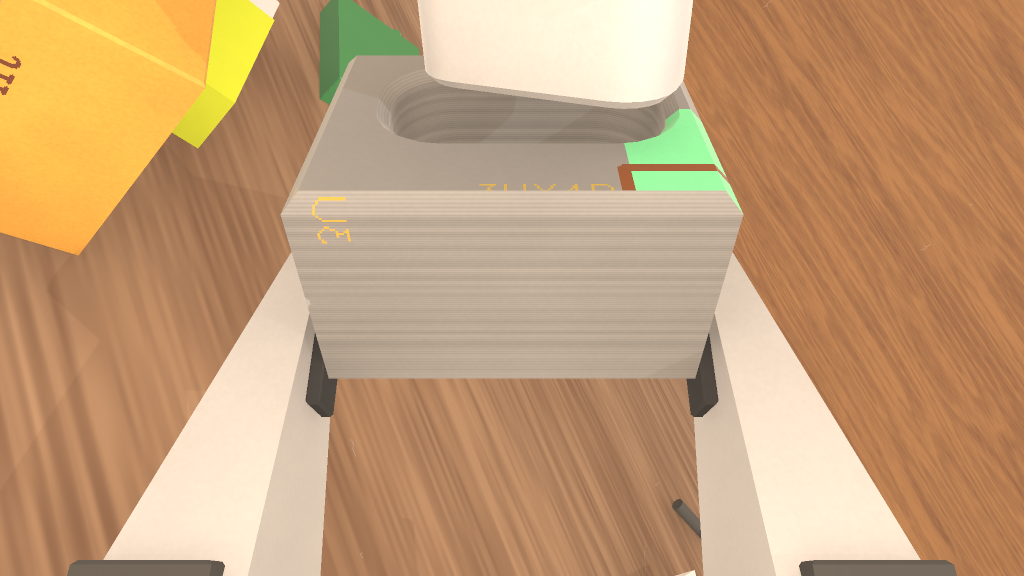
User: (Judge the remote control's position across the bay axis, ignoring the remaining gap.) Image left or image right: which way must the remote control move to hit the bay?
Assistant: Image left
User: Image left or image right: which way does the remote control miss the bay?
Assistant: Image right
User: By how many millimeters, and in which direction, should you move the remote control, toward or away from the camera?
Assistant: 3 mm away from the camera
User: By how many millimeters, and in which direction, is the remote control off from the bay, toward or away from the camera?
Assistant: 3 mm toward the camera
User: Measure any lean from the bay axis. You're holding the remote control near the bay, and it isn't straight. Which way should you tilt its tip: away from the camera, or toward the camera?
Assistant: away
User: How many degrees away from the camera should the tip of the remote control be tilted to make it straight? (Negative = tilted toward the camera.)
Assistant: 6°
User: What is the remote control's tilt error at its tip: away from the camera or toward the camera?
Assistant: The tip is off by 6° toward the camera.
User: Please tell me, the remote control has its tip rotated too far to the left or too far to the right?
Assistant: Too far to the right.
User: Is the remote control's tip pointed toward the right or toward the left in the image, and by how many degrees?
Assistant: Toward the right, 2°
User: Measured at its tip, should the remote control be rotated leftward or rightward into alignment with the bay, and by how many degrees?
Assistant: Leftward, 2°
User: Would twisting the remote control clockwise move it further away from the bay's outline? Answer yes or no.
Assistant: Yes
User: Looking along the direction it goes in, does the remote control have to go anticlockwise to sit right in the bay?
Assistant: Yes
